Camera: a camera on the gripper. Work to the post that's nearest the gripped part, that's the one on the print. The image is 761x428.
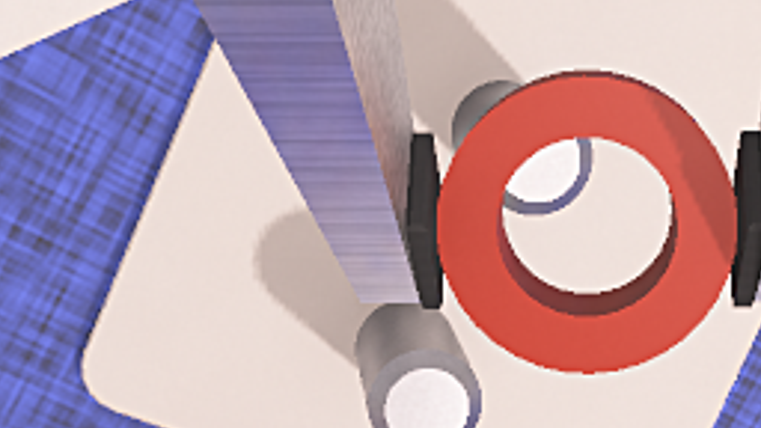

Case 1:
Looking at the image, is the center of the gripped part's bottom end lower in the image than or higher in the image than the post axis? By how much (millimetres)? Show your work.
Leading end at (587, 210), post at (538, 160)
Gap along the axis ≈ 29.4 mm
Pushed straight on, it lands at (537, 169)
Its miss has a component of 8.8 px toward the bottom of the picture
Scale that way ≈ 8.11 px/mm
Offset = 8.8 / 8.11 = 1.1 mm
Answer: Lower, 1.1 mm

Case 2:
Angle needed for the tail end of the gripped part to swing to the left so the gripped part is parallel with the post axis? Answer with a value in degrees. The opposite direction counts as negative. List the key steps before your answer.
Leading end at (587, 210)
10 mm back along its center line: (587, 226)
If it were straight, that would be at (608, 228)
The difference has a component of 21.0 px to the left
At about 10.11 px/mm, that's 21.0 / 10.11 = 2.1 mm
Its tail end leans asin(2.1 / 10) = 12° that way, so its leading end points to the right
Answer: -12

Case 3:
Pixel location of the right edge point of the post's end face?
(580, 159)

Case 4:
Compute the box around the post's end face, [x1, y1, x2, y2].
[496, 118, 580, 202]

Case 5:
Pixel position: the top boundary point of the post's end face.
(538, 118)

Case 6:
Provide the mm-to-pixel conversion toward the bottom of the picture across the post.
8.1

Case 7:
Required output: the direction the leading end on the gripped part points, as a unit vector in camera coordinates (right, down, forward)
[-0.01, -0.20, 0.98]

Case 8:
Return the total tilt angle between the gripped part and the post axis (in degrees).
12°
